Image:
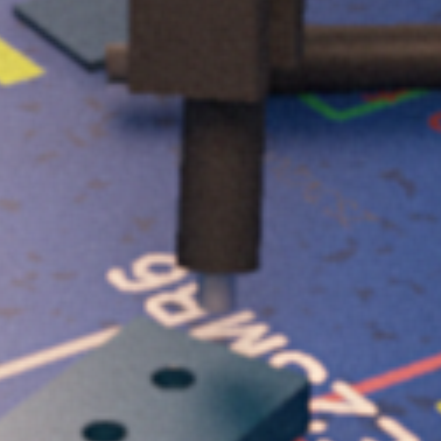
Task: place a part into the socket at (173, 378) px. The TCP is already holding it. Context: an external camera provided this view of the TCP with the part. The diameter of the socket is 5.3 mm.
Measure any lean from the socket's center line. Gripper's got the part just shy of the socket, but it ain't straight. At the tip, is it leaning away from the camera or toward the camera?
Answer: Toward
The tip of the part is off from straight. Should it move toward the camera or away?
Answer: away
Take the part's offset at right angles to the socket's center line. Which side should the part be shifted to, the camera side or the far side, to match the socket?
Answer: The camera side, 6.5 mm.
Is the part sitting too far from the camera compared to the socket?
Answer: Yes
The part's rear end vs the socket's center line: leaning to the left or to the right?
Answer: Right
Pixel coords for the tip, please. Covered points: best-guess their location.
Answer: (215, 308)
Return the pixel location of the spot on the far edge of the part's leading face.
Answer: (214, 304)
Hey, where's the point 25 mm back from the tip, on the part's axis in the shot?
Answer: (224, 103)
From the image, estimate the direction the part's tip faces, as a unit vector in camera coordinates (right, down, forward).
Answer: [-0.01, 0.98, 0.19]
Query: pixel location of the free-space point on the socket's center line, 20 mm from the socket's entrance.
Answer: (173, 234)
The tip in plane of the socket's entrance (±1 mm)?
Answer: No
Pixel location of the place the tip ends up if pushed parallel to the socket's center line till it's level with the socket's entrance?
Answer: (214, 349)
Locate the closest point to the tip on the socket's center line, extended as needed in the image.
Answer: (173, 336)
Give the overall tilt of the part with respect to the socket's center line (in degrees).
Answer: 20°
